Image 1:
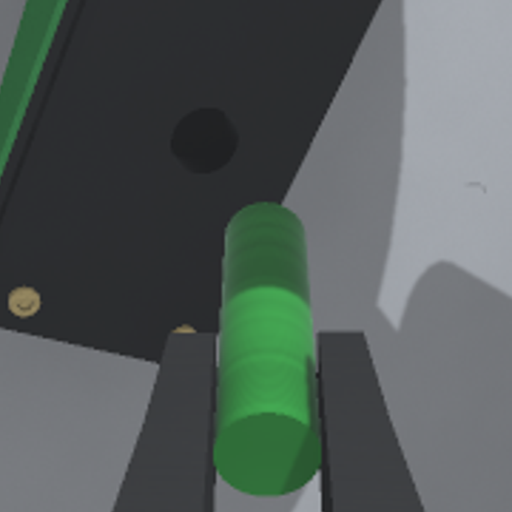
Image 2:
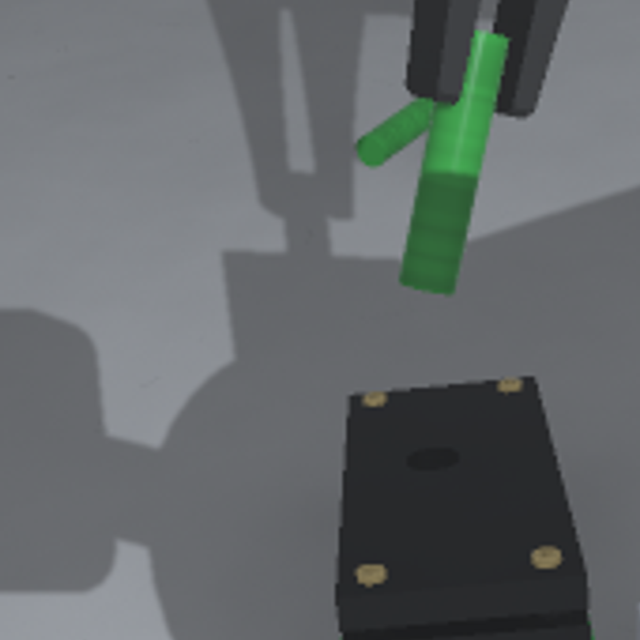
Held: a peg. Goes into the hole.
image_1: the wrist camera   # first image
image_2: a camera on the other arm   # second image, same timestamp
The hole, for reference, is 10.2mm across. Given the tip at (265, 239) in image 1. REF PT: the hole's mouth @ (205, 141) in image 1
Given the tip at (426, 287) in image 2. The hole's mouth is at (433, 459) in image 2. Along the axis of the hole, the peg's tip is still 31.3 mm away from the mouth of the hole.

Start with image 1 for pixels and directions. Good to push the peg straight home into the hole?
Not yet. Swing the peg's back end 19.5° right, pivoting on its tip. Move the peg 1.9 mm right. Then guide it straight in.

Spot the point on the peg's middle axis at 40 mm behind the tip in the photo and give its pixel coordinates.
(267, 444)

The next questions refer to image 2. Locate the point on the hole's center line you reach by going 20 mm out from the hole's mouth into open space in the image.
(422, 353)

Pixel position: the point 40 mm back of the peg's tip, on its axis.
(477, 42)

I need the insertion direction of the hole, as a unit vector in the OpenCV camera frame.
[0.11, 0.88, 0.45]

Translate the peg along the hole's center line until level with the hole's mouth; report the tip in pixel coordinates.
(442, 456)

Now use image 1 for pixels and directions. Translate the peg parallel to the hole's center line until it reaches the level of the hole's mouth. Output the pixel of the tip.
(192, 142)

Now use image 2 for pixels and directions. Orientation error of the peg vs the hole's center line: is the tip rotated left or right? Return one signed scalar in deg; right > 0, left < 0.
-17.4
